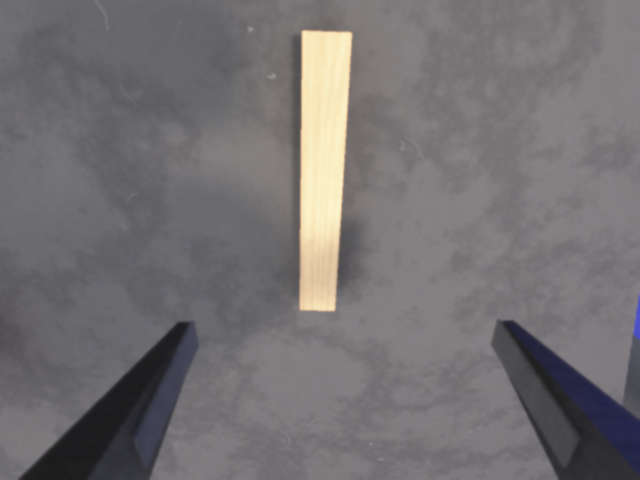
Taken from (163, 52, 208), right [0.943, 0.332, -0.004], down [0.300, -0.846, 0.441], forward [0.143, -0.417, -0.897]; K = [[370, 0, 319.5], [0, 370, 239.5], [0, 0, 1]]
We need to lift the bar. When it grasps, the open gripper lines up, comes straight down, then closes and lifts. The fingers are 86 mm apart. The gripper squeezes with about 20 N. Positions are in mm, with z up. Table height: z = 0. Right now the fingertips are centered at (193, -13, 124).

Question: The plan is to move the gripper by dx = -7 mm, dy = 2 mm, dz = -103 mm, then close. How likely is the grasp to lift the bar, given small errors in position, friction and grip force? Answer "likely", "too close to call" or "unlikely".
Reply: too close to call

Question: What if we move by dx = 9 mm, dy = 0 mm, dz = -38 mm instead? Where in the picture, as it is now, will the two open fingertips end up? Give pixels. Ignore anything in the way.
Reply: (249, 273) and (471, 271)

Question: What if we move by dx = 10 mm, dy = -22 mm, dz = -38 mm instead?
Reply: (238, 317) and (448, 316)

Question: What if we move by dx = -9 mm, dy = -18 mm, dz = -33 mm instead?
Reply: (191, 304) and (413, 303)

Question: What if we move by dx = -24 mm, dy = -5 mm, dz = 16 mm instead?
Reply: (77, 365) and (425, 364)

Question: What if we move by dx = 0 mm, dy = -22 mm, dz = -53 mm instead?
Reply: (223, 291) and (416, 290)

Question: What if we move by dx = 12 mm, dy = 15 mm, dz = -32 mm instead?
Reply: (265, 251) and (507, 250)

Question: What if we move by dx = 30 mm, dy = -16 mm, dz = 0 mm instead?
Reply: (278, 394) and (547, 394)
